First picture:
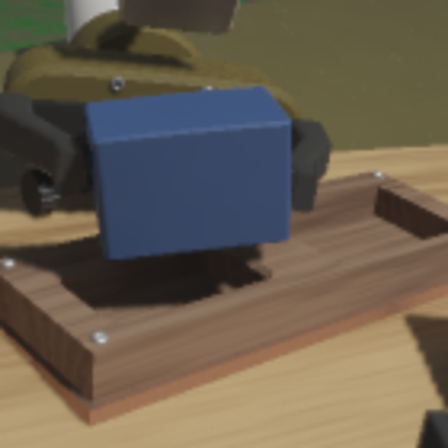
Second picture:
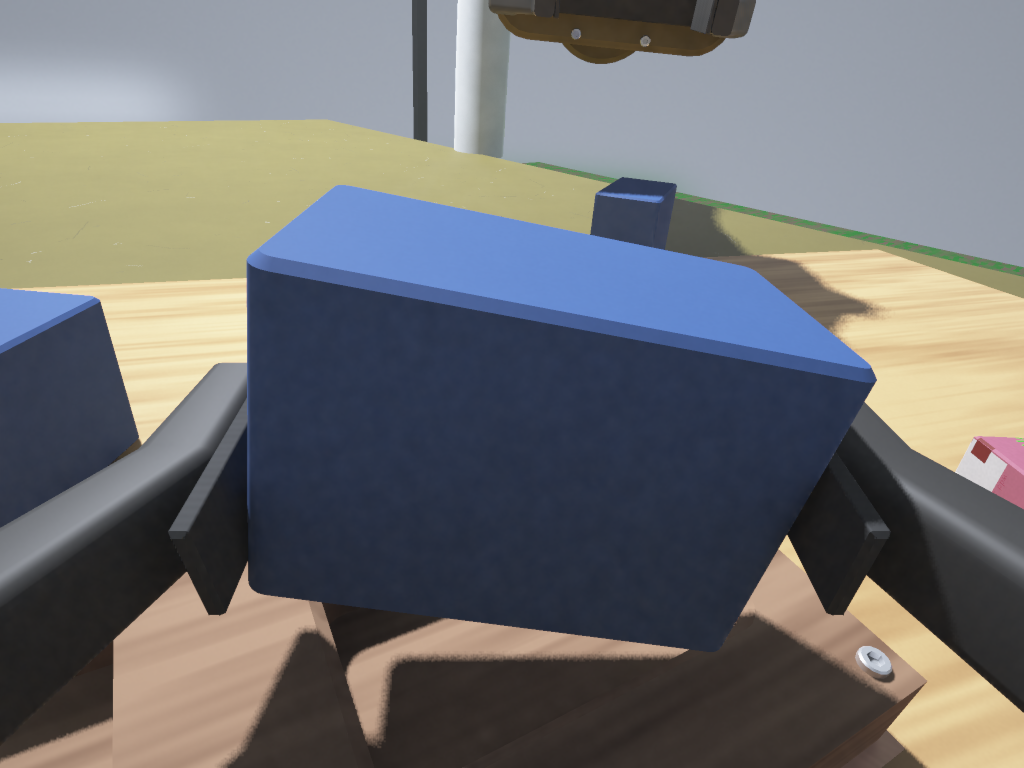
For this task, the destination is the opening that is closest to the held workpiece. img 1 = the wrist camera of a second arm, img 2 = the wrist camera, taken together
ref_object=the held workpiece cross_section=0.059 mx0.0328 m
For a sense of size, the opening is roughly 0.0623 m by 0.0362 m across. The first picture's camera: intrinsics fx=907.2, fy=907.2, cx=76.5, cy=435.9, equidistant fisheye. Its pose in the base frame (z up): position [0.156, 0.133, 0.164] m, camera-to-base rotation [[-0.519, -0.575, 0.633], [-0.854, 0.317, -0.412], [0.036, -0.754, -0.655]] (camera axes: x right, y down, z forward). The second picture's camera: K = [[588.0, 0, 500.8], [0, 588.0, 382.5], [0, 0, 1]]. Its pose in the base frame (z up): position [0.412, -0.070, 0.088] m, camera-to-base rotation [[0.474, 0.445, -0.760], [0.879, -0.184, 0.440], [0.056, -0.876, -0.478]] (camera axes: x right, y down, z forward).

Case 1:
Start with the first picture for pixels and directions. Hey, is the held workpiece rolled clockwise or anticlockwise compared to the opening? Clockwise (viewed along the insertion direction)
clockwise
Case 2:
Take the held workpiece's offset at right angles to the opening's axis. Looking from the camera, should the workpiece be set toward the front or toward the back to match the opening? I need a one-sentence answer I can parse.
It should be set toward the front.
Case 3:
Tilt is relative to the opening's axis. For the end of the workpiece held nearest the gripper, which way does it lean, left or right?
left
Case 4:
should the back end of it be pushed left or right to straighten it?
right
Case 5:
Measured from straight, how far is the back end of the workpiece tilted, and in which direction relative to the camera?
5°, toward the camera
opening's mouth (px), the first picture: (165, 274)
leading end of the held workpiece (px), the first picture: (190, 227)
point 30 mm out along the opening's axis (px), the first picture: (169, 189)
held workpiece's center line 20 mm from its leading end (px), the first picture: (187, 172)
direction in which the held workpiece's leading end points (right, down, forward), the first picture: [0.11, 0.75, 0.65]
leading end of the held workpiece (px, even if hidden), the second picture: (493, 533)
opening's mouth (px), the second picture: (535, 590)
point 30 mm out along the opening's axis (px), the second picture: (562, 446)
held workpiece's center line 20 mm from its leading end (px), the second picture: (524, 417)
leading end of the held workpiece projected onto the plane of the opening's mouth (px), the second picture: (485, 601)
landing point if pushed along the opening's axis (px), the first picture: (187, 270)
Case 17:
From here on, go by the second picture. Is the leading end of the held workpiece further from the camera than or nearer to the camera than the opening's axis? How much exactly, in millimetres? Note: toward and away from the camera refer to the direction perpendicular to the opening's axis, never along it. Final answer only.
3.8 mm nearer
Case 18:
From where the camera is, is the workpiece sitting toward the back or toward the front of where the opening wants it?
front
